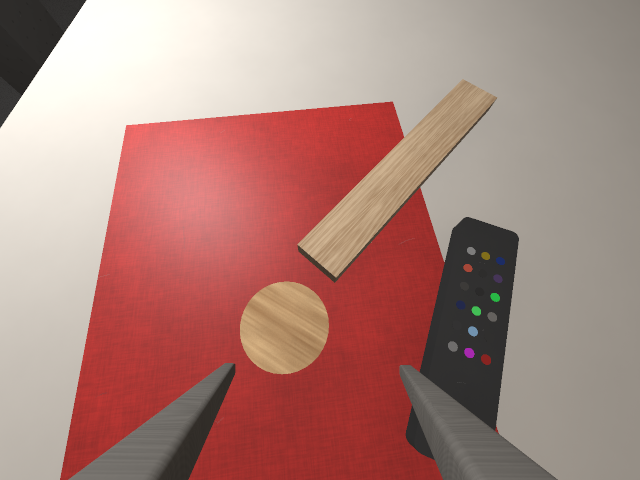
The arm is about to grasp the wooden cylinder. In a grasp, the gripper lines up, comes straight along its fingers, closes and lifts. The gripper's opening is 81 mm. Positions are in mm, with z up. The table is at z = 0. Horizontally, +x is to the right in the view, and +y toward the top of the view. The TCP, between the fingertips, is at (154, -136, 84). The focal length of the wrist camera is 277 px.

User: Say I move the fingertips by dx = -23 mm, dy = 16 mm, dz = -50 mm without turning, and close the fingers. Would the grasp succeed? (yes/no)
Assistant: no

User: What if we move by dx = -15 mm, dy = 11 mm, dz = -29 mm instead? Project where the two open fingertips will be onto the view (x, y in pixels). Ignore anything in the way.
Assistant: (225, 345) and (359, 346)

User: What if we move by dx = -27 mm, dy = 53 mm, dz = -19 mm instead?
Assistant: (211, 273) and (339, 275)
